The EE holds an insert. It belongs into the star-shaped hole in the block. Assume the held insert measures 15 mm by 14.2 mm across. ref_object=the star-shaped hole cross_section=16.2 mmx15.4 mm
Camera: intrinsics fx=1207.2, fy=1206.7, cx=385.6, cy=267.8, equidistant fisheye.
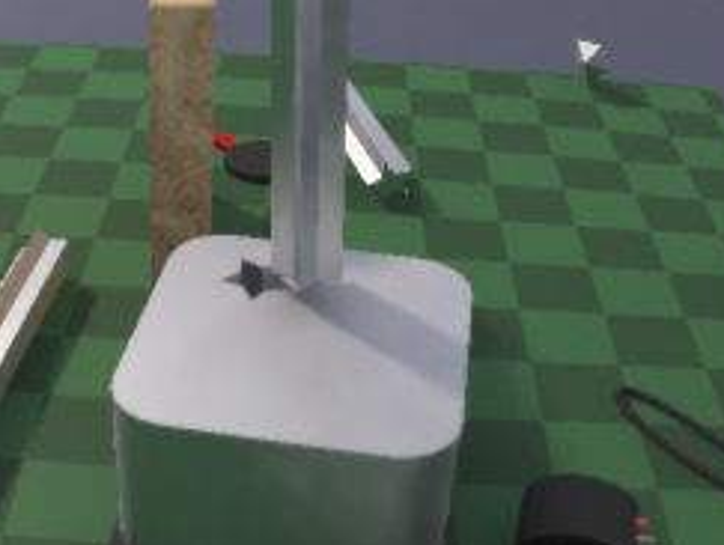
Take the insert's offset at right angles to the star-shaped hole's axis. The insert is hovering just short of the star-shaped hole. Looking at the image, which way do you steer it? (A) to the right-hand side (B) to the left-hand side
B
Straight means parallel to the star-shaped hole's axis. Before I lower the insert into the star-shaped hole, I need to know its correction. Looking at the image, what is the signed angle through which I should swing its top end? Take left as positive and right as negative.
-2.5°
